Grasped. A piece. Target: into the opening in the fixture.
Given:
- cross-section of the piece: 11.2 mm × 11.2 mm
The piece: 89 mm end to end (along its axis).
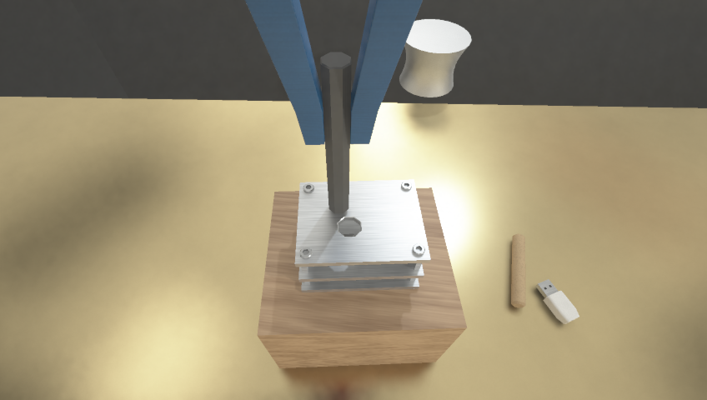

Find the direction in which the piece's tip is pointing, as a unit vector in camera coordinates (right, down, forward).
[-0.01, 0.63, 0.78]
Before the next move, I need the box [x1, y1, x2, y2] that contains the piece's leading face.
[329, 199, 347, 213]
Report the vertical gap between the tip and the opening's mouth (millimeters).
2.0
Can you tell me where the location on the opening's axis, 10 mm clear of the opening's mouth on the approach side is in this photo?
(349, 216)
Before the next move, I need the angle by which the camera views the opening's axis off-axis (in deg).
33
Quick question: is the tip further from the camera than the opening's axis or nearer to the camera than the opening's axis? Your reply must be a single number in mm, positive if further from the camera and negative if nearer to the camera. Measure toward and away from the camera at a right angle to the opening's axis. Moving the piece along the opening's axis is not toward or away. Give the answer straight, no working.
12.3
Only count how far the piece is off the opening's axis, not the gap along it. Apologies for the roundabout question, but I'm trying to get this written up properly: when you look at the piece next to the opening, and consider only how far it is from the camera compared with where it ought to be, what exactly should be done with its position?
Move it closer to the camera
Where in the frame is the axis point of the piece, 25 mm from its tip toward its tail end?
(338, 177)
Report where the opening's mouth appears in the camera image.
(349, 226)
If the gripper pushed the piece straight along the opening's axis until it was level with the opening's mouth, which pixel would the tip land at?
(338, 208)
